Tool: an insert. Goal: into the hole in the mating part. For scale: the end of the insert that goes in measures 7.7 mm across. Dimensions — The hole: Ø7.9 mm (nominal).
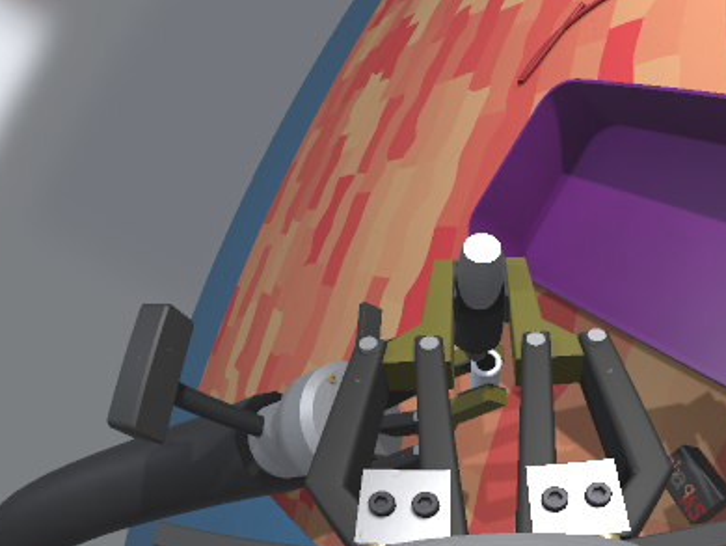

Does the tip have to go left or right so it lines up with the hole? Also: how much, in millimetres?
4.2 mm right
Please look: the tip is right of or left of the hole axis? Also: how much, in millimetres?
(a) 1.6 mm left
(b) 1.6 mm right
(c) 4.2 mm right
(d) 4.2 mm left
d
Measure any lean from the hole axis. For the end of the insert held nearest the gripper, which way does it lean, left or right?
right
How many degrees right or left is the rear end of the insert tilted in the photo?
2° right.
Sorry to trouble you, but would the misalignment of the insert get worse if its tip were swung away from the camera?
No
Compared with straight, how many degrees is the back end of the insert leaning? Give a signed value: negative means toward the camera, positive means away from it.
+3°
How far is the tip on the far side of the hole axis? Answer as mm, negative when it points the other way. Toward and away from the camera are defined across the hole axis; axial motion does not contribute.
0.8
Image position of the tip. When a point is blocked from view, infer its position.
[475, 354]
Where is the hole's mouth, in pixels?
[486, 361]
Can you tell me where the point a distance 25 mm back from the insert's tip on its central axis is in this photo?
[477, 320]
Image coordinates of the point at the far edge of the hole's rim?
[486, 352]
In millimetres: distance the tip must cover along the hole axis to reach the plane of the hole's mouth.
5.2 mm
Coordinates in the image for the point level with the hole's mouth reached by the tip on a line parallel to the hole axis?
[475, 359]
